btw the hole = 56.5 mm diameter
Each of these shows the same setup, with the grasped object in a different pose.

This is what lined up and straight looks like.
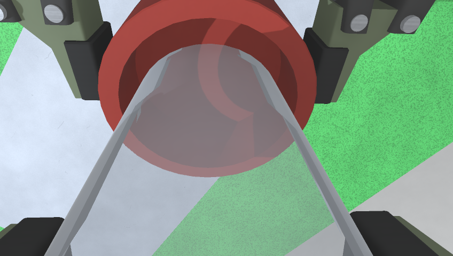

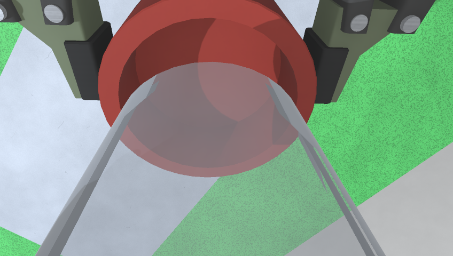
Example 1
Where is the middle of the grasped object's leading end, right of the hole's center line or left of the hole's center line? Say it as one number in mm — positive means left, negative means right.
-0.3
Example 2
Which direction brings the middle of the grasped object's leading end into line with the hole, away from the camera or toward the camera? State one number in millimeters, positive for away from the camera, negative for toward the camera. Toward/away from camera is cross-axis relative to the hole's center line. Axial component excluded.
4.8
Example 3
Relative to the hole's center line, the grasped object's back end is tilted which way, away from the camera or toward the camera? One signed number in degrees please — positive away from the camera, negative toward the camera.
0
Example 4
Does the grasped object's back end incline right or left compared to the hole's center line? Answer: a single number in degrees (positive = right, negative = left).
0

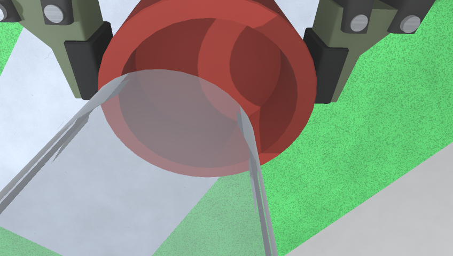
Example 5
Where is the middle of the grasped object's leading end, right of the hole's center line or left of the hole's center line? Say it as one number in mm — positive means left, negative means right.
10.2
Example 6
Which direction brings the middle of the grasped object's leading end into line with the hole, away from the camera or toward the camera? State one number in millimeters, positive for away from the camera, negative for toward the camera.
0.1
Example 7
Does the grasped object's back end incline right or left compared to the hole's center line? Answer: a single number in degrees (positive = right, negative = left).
-5
